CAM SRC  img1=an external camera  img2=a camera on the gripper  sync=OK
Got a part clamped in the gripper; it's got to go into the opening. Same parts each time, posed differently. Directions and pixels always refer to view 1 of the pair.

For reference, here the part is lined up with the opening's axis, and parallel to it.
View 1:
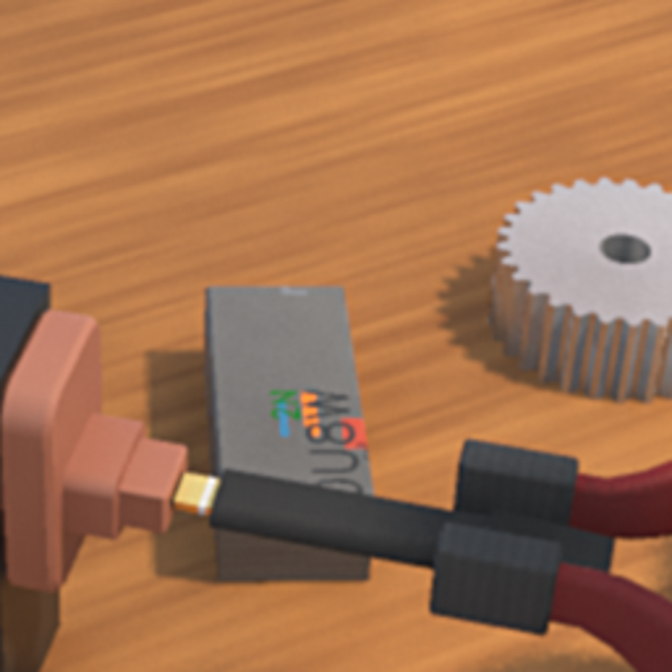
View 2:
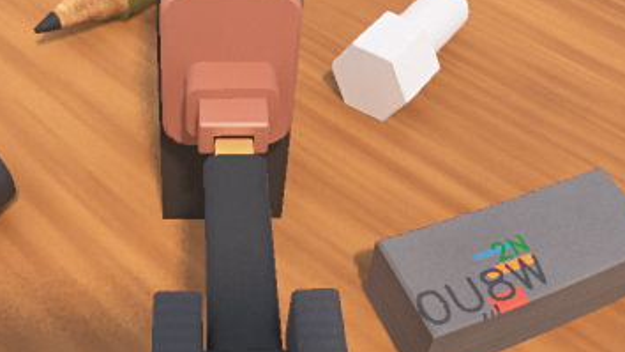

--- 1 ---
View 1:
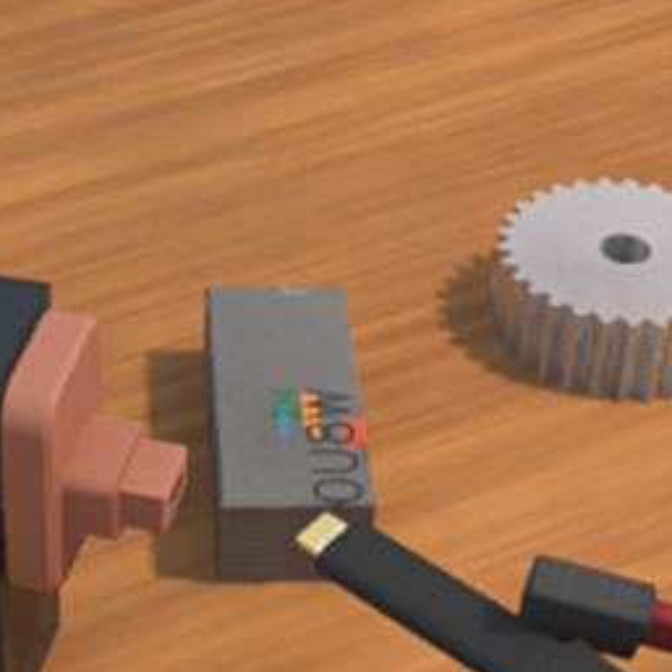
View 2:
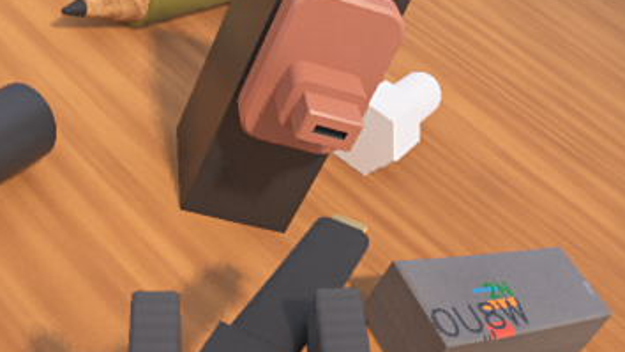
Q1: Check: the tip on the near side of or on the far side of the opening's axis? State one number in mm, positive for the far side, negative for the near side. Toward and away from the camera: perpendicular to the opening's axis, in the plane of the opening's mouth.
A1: 4.8
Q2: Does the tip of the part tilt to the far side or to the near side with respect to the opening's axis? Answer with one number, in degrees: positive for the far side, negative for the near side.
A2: 28
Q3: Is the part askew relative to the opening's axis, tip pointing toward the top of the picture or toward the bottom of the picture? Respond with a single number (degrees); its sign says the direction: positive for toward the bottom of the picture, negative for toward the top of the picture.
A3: -18
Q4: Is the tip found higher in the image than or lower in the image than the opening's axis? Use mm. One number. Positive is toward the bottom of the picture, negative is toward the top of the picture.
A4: 1.6
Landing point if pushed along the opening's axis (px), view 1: (180, 503)
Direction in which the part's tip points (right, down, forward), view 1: [-0.66, -0.41, 0.63]

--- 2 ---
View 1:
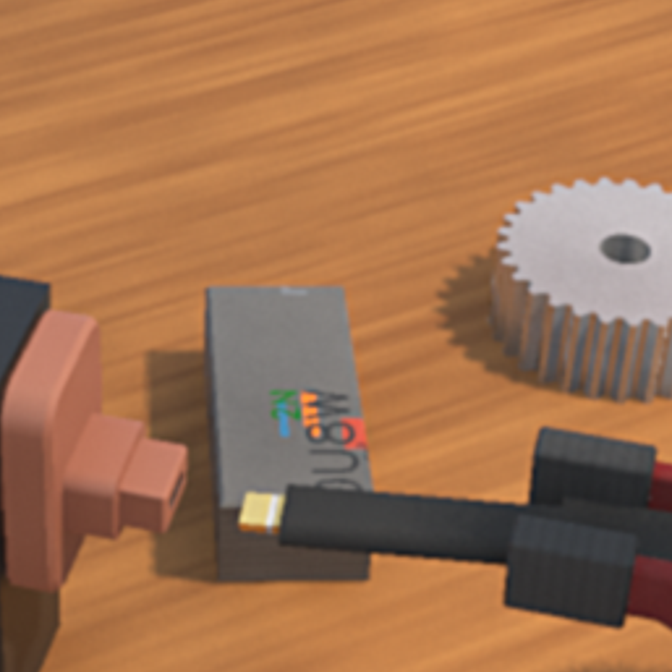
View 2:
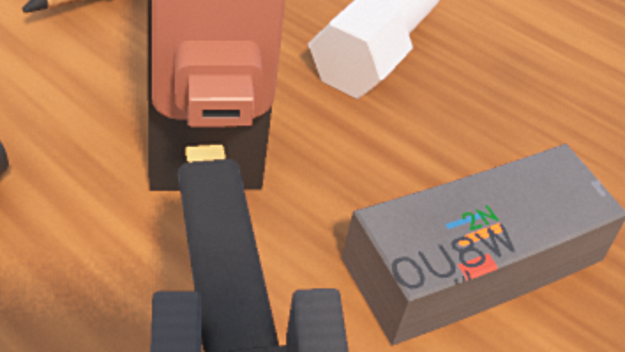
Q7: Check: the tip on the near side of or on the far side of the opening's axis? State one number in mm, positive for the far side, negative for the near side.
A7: -3.3
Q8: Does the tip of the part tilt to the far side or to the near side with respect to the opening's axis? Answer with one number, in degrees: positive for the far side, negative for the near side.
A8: -1
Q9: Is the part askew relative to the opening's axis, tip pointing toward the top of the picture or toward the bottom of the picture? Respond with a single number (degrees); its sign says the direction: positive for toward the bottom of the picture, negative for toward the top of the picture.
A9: 6
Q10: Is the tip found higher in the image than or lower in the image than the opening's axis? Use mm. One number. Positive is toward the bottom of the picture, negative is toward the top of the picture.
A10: 1.1
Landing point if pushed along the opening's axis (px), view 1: (170, 497)
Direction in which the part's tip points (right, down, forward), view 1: [-0.98, -0.08, 0.19]

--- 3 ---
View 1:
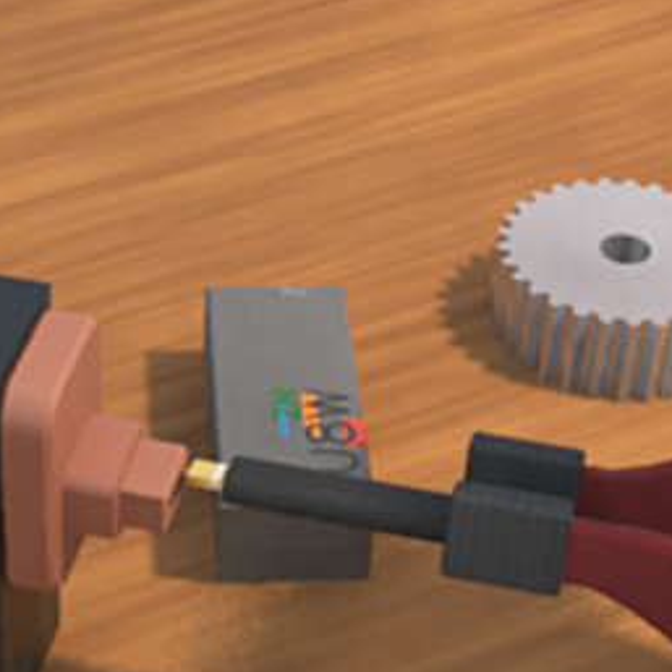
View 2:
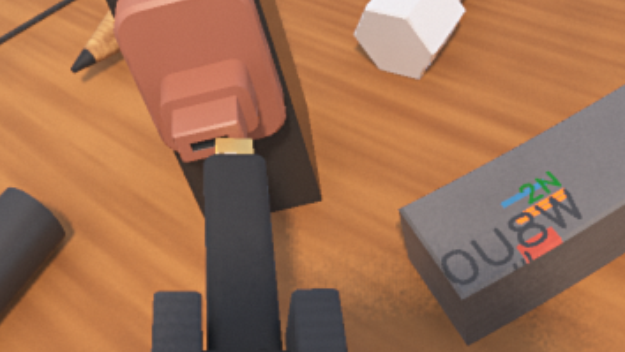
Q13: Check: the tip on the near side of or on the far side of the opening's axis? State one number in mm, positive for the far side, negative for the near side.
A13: 2.7
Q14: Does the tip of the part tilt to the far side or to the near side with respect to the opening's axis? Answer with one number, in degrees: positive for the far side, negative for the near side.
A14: 0
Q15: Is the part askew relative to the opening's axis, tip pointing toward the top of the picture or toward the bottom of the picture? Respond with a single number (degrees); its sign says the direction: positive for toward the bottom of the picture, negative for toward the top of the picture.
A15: 0
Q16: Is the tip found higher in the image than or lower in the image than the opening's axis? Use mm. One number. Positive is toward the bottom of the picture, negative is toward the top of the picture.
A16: -2.6
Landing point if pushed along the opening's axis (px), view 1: (184, 470)
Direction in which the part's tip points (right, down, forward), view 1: [-0.96, -0.17, 0.21]
